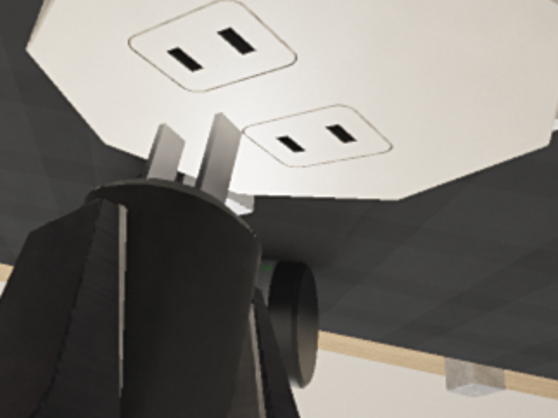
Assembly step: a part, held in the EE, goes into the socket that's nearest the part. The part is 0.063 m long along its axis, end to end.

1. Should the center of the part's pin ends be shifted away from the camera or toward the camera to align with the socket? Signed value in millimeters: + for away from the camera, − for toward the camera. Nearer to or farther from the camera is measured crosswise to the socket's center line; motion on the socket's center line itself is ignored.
1

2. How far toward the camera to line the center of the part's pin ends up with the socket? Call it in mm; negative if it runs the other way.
-1

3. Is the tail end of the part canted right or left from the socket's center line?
left

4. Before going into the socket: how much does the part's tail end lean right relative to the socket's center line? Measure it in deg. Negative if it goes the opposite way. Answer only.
-6

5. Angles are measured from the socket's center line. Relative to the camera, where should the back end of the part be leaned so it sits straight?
Away from the camera

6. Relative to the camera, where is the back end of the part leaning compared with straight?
Toward the camera

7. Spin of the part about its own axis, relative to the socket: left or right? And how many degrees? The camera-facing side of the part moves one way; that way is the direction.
right, 2°

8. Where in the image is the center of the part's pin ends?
(200, 126)

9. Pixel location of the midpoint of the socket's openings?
(210, 51)

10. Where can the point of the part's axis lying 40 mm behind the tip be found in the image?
(130, 364)

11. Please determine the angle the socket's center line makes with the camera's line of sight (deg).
55°

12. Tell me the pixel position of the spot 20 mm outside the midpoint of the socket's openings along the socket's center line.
(193, 143)

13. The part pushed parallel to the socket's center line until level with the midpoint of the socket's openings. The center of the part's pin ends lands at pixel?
(213, 49)
